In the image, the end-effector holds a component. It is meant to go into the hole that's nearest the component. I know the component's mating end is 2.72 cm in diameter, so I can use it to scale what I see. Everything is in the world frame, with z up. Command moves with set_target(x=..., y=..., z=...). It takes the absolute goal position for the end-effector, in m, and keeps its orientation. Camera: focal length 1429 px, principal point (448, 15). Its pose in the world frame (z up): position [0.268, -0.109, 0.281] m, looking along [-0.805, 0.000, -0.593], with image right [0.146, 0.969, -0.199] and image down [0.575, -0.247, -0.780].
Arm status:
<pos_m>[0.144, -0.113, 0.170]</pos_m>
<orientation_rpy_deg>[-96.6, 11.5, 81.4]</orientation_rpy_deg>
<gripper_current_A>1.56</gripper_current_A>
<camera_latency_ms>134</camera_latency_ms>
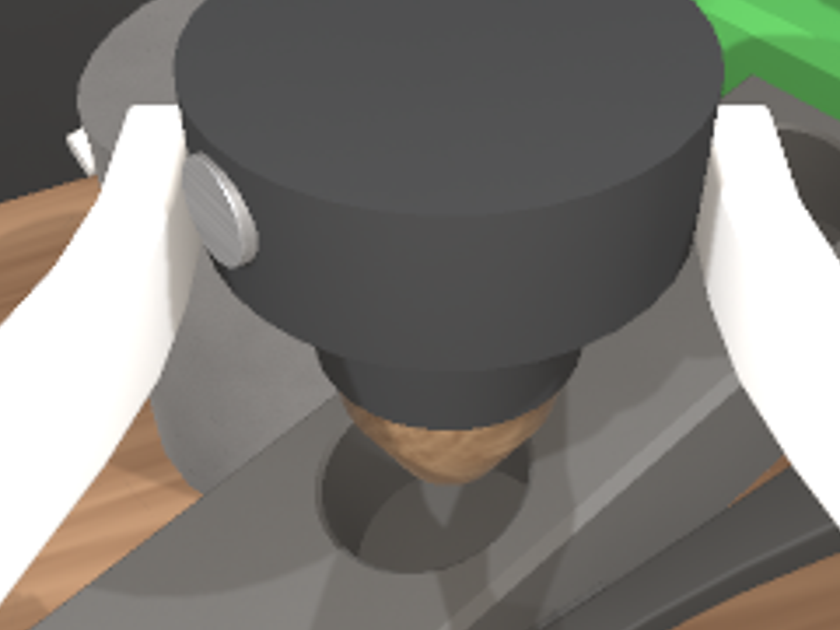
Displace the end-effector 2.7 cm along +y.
set_target(x=0.144, y=-0.086, z=0.170)
